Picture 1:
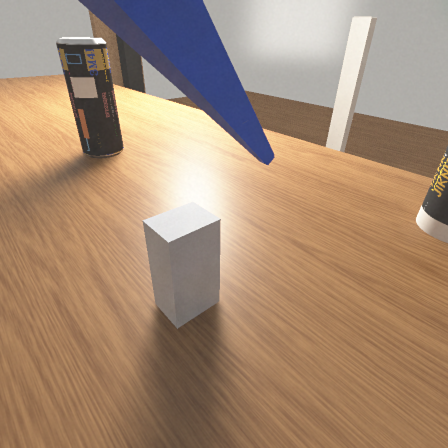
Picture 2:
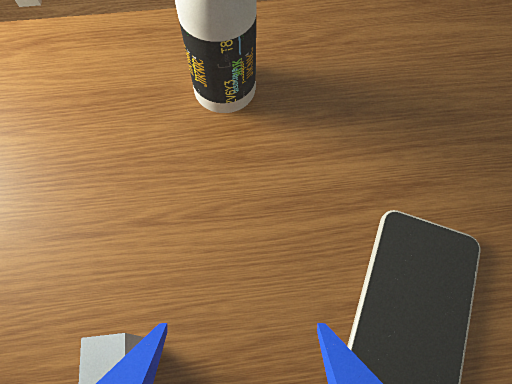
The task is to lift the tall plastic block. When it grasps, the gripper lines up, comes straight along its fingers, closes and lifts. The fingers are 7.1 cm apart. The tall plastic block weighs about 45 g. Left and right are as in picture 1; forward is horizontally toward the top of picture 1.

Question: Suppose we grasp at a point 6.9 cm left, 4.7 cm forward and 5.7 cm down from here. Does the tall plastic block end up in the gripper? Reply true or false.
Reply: true
